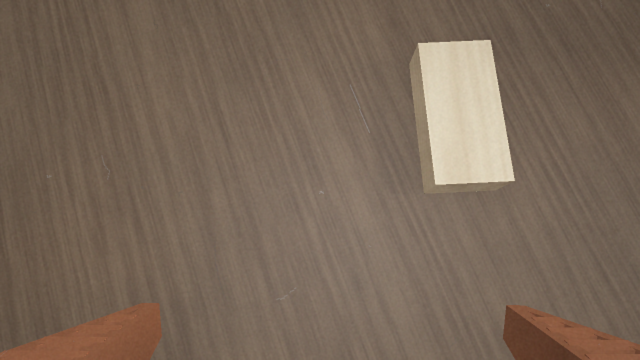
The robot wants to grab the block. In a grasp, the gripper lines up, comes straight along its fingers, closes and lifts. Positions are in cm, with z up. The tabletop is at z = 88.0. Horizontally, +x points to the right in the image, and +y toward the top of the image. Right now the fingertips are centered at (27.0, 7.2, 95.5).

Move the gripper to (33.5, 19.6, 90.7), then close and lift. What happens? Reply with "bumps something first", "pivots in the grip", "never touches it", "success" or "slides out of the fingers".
never touches it

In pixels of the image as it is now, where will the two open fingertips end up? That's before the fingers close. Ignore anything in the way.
(366, 26) and (566, 27)

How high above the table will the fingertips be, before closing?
2.7 cm
